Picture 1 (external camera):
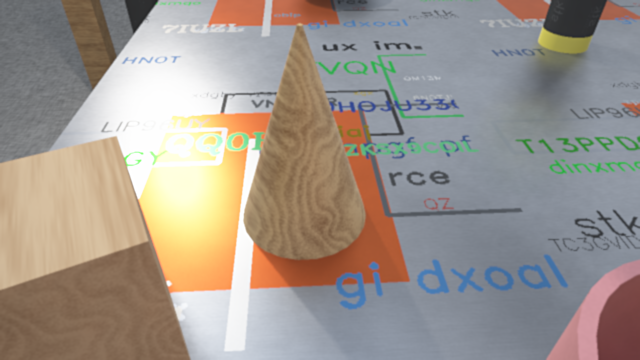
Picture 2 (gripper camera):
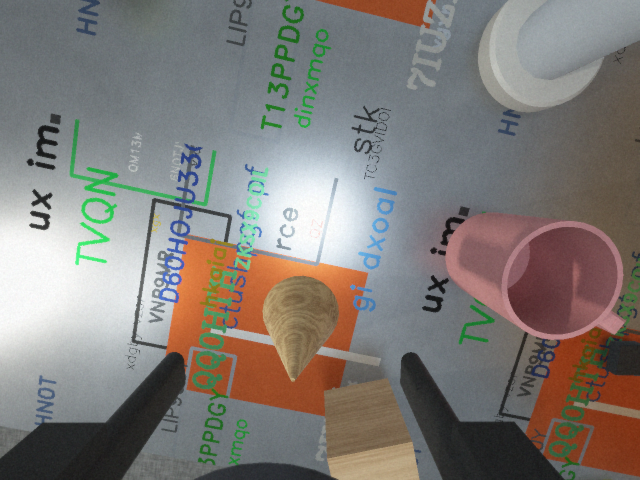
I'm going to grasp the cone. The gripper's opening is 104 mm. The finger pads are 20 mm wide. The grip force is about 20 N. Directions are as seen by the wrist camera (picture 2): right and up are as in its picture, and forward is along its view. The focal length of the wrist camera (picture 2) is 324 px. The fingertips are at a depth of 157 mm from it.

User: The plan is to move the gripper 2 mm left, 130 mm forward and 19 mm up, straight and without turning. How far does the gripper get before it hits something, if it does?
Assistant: About 112 mm

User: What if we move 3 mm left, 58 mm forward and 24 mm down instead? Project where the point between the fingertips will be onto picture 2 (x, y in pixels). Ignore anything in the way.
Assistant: [295, 371]

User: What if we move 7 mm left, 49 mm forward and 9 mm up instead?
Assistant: [288, 324]

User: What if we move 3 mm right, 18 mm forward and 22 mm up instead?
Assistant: [302, 316]

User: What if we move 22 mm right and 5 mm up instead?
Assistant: [337, 360]
